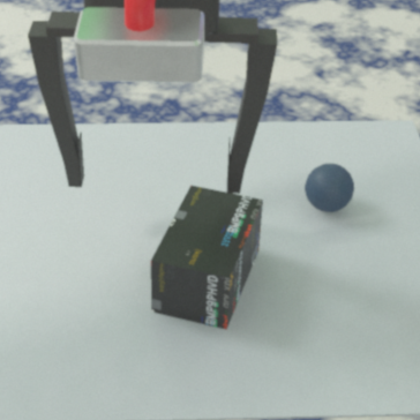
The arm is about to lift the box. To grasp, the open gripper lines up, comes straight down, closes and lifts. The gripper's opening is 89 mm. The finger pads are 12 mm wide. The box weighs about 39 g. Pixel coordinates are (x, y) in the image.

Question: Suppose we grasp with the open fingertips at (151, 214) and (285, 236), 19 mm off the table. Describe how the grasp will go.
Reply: It's held firmly, and lifts cleanly.
